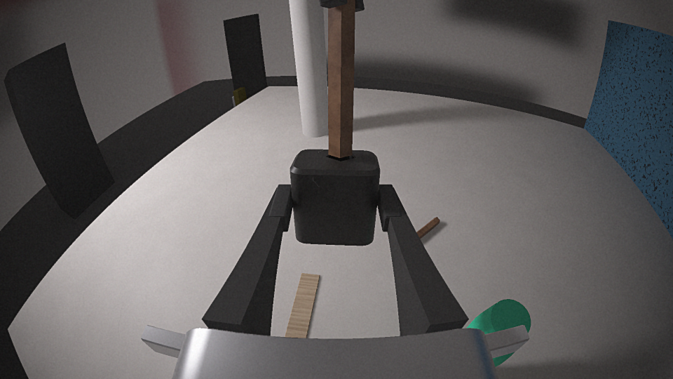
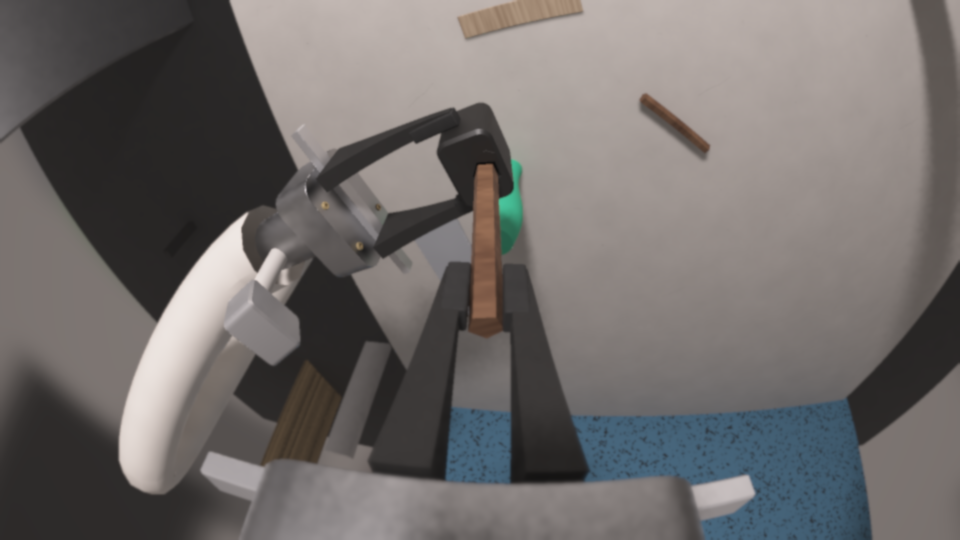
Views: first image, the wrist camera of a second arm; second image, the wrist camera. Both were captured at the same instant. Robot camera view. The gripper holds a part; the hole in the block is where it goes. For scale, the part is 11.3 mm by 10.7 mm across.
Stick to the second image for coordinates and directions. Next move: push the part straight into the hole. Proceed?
Yes. It's lined up and straight, so guide it straight in.
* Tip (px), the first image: [340, 153]
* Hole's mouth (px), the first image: [341, 155]
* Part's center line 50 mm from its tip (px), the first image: [341, 46]
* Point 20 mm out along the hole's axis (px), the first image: [341, 114]
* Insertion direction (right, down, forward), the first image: [-0.01, 0.87, 0.48]
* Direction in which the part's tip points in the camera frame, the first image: [0.00, 0.88, 0.48]
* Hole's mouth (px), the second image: [486, 172]
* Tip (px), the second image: [486, 173]
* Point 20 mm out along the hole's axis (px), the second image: [486, 194]
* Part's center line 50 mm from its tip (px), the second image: [485, 238]
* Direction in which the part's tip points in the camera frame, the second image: [0.02, -0.70, 0.71]
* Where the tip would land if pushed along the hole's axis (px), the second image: [486, 172]
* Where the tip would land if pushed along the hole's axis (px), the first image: [340, 155]
